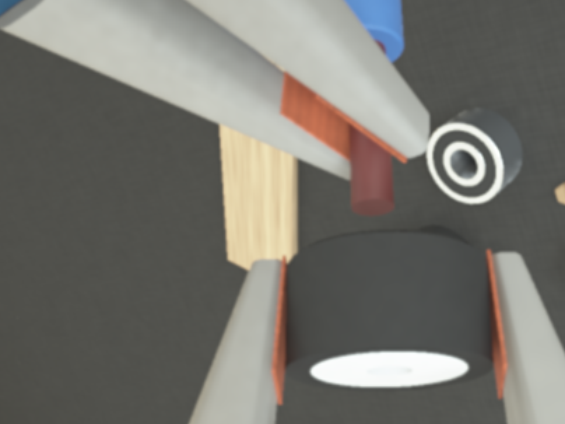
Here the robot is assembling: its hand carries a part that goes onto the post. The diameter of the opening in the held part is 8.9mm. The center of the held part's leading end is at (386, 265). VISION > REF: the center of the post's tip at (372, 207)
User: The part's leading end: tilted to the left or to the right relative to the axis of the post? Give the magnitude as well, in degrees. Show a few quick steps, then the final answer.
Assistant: Leading end at (386, 265)
20 mm back along its center line: (389, 365)
If it were straight, that would be at (391, 365)
The difference has a component of 2.4 px to the left
At about 5.3 px/mm, that's 2.4 / 5.3 = 0.5 mm
Its back end leans asin(0.5 / 20) = 1° that way, so its leading end points to the right
So: 1° right
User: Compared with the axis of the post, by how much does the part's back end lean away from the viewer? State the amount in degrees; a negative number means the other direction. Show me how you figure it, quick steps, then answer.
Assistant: If it were straight, the part would be seen about 71° from end-on
It's seen about 70° from end-on
Its back end leans 71 - 70 = 1° toward the viewer, so its leading end points away from the viewer
So: -1
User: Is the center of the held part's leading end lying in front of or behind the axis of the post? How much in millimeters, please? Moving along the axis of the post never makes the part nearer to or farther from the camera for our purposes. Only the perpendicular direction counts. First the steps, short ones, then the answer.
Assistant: Leading end at (386, 265), post at (372, 207)
Gap along the axis ≈ 11.3 mm
Pushed straight on, it lands at (384, 212)
Its miss has a component of 5.3 px away from the viewer
Scale that way ≈ 1.97 px/mm
Offset = 5.3 / 1.97 = 2.7 mm
So: 2.7 mm behind
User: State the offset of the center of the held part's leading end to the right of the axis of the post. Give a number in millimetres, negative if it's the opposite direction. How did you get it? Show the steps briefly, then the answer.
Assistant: Leading end at (386, 265), post at (372, 207)
Gap along the axis ≈ 11.3 mm
Pushed straight on, it lands at (384, 212)
Its miss has a component of 11.1 px to the right
Scale that way ≈ 5.0 px/mm
Offset = 11.1 / 5.0 = 2.2 mm
So: 2.2
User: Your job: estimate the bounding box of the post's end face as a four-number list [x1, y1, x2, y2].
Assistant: [351, 198, 394, 215]
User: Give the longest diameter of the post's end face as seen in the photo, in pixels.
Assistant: 42
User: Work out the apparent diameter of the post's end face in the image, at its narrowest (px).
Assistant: 17
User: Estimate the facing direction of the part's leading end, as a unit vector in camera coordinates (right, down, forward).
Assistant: [-0.03, -0.94, 0.35]
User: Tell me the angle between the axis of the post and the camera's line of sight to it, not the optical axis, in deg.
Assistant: 67
